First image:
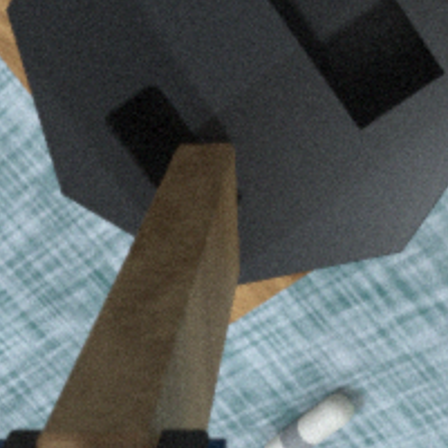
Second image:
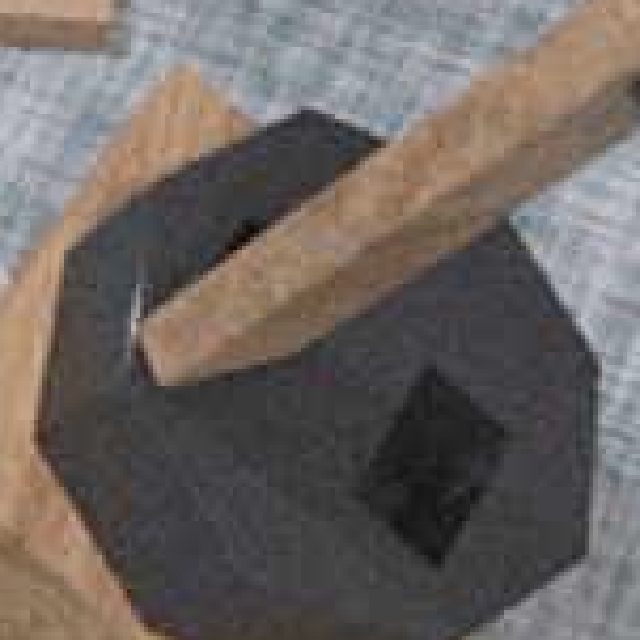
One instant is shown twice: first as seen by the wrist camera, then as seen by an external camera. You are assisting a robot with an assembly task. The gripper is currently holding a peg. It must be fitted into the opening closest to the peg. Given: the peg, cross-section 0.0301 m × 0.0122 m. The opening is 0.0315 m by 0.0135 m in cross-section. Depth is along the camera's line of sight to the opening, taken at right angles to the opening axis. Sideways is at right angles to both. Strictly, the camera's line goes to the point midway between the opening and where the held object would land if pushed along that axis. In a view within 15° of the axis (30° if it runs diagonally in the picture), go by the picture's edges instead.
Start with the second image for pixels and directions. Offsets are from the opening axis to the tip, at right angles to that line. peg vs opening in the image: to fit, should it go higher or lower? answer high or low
high

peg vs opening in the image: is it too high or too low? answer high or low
low

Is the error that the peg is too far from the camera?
No

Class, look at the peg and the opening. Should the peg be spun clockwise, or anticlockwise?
anticlockwise

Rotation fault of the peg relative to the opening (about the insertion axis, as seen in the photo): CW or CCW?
CW
